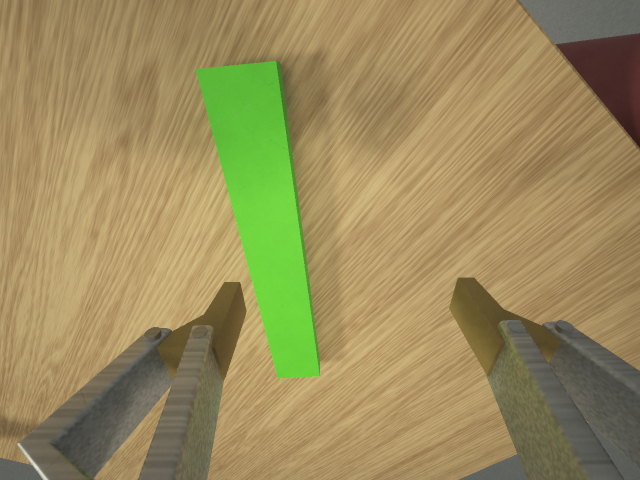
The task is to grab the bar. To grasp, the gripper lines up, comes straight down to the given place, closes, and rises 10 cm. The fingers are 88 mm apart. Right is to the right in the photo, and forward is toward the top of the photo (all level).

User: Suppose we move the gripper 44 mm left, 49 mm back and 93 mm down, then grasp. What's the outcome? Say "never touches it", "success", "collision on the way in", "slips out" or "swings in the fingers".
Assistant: success

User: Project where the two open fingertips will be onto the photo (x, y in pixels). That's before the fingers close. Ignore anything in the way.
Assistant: (224, 264) and (334, 261)

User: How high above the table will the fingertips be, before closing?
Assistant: 9 mm

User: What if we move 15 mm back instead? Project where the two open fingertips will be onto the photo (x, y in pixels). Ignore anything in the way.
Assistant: (248, 323) and (444, 320)

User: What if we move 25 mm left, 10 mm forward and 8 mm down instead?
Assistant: (187, 266) and (393, 262)
